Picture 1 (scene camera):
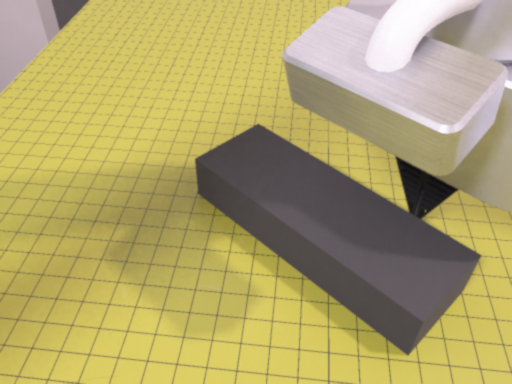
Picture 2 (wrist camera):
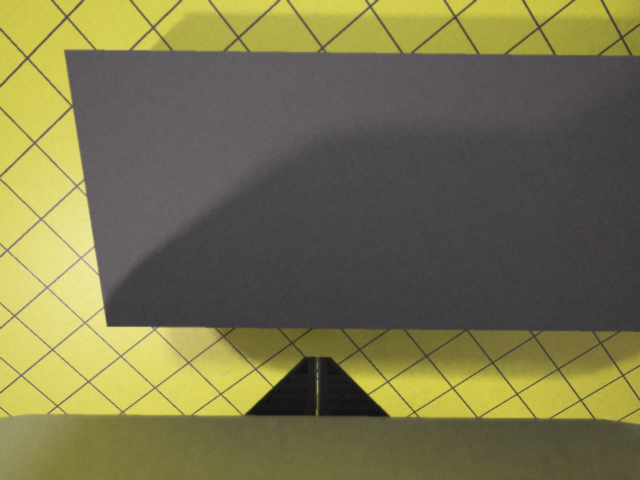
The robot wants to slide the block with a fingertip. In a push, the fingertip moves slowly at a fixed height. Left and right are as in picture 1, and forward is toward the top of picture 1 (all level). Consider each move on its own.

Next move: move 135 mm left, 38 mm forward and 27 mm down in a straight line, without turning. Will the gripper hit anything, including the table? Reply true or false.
true

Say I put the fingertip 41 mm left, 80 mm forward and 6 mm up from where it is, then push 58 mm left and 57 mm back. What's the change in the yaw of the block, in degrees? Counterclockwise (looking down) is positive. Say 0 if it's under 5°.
23

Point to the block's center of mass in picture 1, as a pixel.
(321, 220)

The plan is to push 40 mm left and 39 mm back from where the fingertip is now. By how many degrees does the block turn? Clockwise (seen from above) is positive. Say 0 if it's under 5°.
26

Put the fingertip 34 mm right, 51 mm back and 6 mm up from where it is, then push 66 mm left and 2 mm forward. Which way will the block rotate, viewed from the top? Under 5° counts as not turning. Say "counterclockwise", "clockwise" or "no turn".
clockwise
